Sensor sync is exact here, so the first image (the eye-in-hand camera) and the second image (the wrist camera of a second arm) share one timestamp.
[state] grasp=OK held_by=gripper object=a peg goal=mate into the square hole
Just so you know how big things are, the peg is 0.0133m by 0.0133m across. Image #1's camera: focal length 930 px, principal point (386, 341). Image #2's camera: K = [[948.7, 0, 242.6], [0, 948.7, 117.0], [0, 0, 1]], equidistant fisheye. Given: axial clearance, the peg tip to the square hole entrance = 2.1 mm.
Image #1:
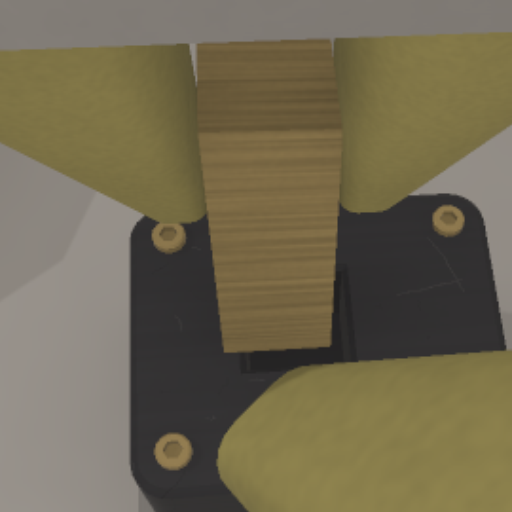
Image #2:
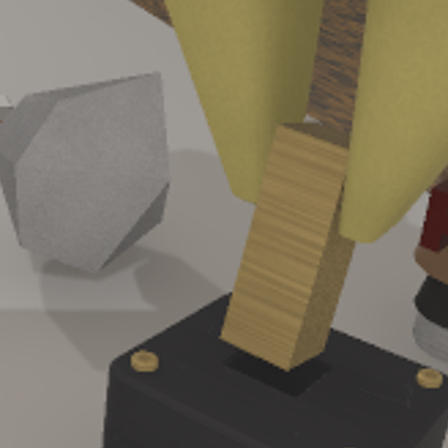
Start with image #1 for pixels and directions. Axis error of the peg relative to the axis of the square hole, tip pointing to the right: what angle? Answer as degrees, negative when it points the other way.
-1

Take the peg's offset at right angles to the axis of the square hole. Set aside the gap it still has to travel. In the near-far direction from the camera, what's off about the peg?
It's too far from the camera.

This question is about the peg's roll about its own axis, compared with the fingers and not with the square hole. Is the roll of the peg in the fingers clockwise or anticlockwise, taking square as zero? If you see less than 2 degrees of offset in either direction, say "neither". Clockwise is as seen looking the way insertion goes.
neither

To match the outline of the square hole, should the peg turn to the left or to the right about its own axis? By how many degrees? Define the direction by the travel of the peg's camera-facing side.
0 degrees

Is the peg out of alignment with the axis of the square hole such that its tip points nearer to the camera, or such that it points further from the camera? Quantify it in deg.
9 degrees nearer

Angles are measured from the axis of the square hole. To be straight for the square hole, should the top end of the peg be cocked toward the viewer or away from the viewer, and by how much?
Toward the viewer, 9°
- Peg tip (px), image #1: (274, 306)
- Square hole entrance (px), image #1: (295, 316)
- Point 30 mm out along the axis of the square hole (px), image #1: (291, 192)
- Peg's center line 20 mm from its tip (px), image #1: (271, 203)
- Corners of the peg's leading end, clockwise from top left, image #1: (221, 268), (321, 263), (330, 346), (224, 353)
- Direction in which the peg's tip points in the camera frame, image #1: [-0.08, 0.54, 0.83]
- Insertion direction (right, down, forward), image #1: [-0.08, 0.40, 0.91]
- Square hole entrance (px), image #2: (281, 363)
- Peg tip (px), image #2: (272, 345)
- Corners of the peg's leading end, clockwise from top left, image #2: (220, 338), (259, 321), (323, 351), (287, 370)
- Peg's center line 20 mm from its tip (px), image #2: (303, 237)
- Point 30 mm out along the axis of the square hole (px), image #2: (311, 202)
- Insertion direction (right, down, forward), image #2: [-0.14, 0.94, 0.30]
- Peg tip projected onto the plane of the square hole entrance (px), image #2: (270, 355)
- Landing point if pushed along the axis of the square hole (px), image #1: (275, 313)

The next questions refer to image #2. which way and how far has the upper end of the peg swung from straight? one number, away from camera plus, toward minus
+8°

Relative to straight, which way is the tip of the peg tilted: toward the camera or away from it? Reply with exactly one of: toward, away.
toward
